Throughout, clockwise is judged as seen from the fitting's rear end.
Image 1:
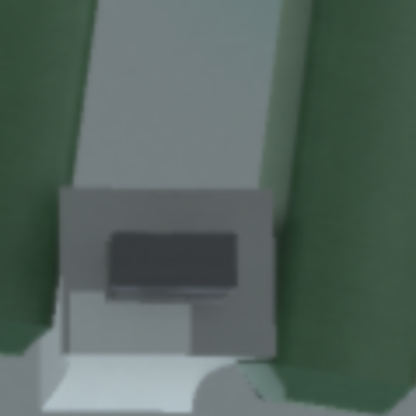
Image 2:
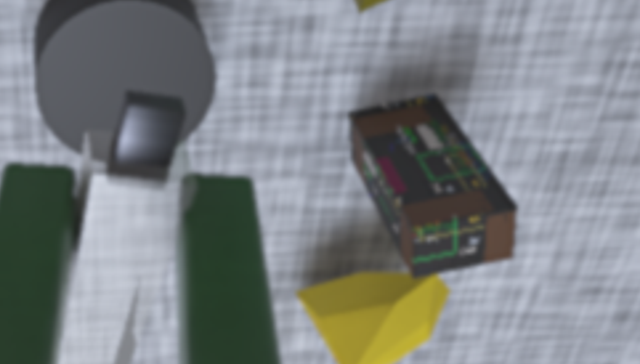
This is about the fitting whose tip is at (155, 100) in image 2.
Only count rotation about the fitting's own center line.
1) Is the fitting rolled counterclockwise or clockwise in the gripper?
Clockwise

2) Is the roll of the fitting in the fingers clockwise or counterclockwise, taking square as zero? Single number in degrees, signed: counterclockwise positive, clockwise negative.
-7.9

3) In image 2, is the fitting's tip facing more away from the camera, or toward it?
Toward
